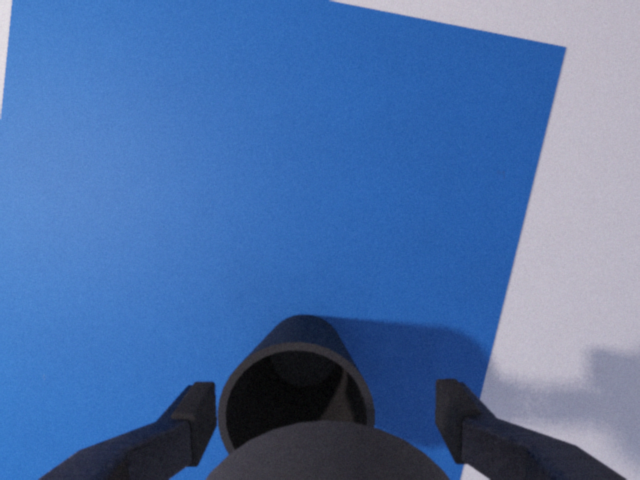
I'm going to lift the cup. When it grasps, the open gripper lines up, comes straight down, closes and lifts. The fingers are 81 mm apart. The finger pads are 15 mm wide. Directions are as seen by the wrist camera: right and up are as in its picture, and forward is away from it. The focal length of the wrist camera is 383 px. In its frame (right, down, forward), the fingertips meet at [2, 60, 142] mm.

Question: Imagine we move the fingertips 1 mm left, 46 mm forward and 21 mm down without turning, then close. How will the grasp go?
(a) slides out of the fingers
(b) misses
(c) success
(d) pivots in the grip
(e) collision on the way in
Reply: e
